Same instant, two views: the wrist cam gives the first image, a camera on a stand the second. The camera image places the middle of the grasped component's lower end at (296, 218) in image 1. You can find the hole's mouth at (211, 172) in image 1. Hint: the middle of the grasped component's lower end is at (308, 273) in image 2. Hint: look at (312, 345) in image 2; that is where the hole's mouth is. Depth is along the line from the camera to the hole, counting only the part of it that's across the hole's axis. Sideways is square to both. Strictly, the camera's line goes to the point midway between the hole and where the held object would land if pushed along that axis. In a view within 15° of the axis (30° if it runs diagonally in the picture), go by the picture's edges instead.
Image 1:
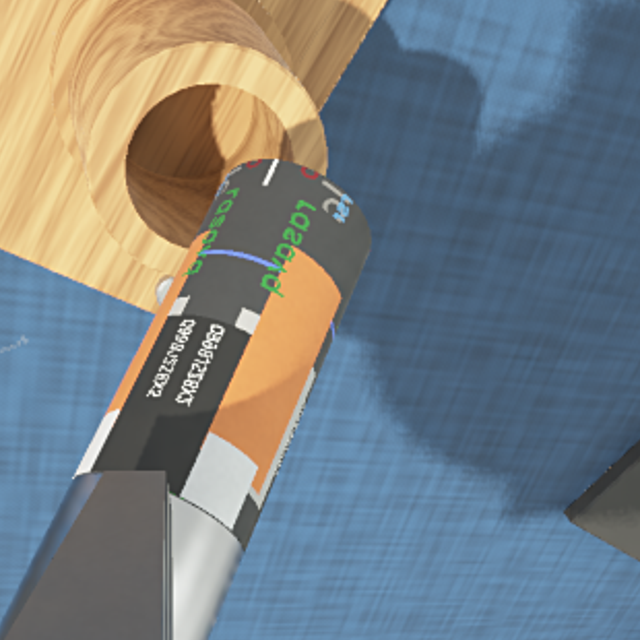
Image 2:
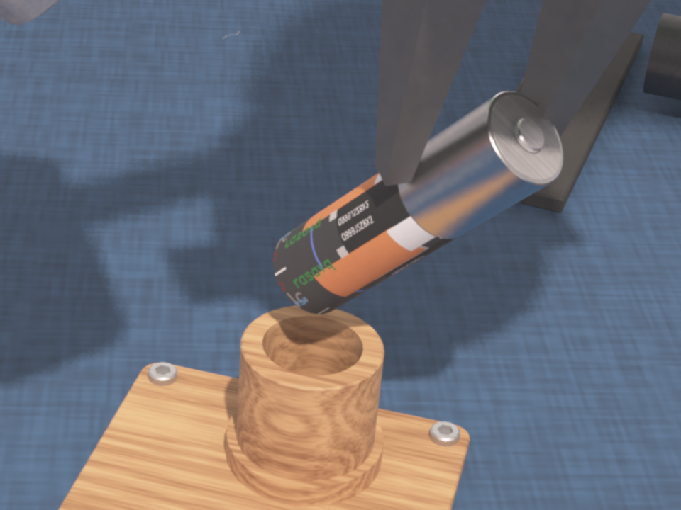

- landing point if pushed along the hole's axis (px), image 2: (304, 324)
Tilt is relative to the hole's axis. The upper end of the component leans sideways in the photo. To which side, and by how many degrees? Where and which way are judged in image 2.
Right, 34.1°
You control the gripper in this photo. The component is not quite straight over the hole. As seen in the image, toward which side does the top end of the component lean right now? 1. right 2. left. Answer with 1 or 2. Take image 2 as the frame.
1
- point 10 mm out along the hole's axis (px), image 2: (316, 304)
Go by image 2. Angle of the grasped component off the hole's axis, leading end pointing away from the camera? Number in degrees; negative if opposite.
+26.6
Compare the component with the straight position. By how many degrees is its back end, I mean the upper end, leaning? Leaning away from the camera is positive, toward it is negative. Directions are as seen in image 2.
-26.6°
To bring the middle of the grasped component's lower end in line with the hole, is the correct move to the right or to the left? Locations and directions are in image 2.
right
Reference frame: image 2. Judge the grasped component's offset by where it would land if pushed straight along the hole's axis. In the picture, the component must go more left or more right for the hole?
More right
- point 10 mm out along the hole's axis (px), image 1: (228, 208)
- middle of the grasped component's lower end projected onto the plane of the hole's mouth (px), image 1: (270, 172)
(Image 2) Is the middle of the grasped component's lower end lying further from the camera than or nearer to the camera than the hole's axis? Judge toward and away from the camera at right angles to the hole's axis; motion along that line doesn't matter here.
further
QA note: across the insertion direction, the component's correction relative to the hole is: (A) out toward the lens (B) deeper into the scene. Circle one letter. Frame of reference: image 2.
A
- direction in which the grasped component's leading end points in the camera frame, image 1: [0.33, -0.87, 0.37]
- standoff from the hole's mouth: 13 mm
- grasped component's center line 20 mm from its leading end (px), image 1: (232, 358)
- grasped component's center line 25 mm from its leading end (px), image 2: (384, 225)
